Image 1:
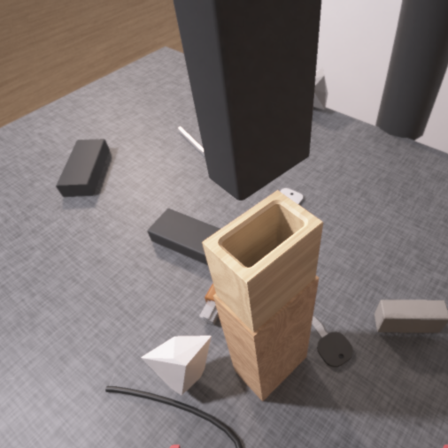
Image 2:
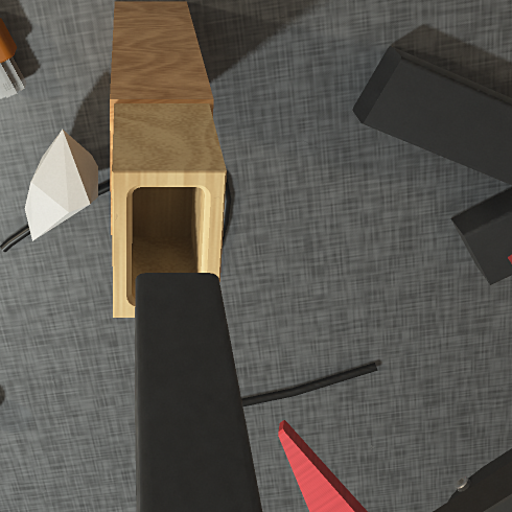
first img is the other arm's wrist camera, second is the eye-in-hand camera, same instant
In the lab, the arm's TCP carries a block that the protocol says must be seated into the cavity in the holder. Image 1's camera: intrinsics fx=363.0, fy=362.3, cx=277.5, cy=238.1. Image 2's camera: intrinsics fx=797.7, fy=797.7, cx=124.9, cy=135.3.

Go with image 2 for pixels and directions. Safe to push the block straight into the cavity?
Yes. It's lined up and straight, so slide it straight in.

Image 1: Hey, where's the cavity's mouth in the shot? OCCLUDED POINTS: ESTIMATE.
[264, 231]

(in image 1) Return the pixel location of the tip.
[260, 165]

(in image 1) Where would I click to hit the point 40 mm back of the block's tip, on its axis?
[253, 38]

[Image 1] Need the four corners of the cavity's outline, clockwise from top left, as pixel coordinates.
[219, 241], [277, 200], [307, 221], [248, 267]

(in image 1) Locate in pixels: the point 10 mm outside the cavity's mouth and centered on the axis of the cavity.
[263, 215]

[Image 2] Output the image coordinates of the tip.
[175, 338]

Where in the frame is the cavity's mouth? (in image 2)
[167, 248]

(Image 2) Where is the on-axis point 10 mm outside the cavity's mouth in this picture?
[169, 271]

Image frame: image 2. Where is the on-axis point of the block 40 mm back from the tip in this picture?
[189, 495]

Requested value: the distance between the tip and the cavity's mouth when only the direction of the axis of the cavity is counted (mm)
35 mm

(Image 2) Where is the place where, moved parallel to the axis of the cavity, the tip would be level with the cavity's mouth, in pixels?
[167, 248]

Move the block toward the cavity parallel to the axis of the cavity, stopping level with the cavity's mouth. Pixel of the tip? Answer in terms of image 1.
[264, 231]
